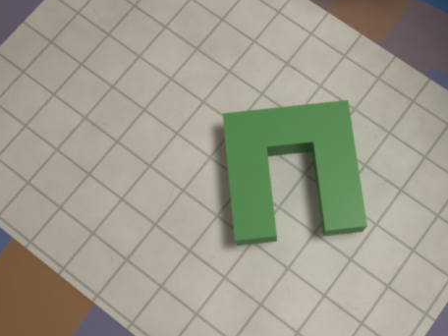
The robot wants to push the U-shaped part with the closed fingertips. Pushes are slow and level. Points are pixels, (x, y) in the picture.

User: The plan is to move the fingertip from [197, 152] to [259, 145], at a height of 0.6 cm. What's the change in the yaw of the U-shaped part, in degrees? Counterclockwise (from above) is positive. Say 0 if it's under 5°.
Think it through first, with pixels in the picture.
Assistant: In the picture, it goes mostly right.
The center of mass is at [292, 166].
The push's line passes above the center of mass.
Pushing right, above the center of mass, turns it clockwise.
Answer: -18
